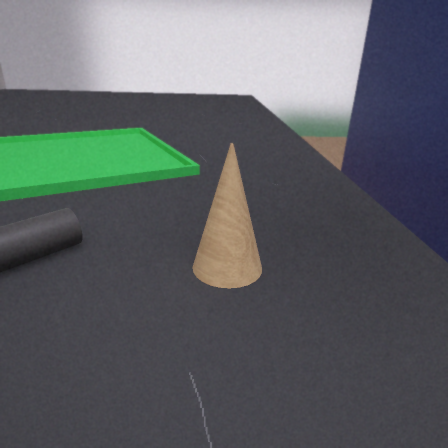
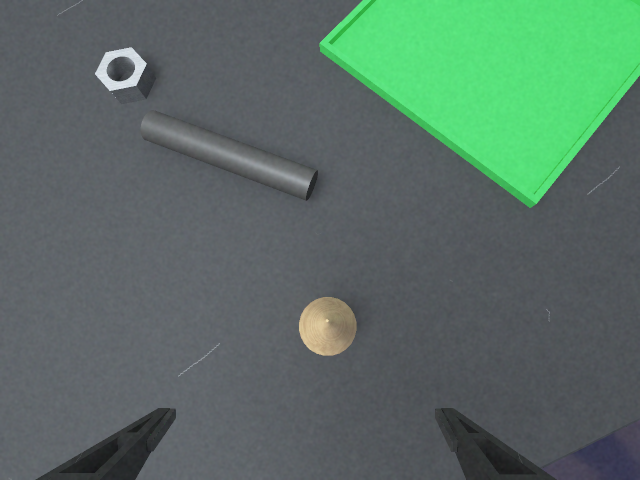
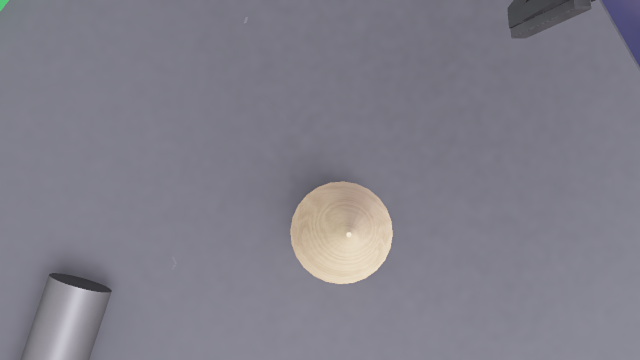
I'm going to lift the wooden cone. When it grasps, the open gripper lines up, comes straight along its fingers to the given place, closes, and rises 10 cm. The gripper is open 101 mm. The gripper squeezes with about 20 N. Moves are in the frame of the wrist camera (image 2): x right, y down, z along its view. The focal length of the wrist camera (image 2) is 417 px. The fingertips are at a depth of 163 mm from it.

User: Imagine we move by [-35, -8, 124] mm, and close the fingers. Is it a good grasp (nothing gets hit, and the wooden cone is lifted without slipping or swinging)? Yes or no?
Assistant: No
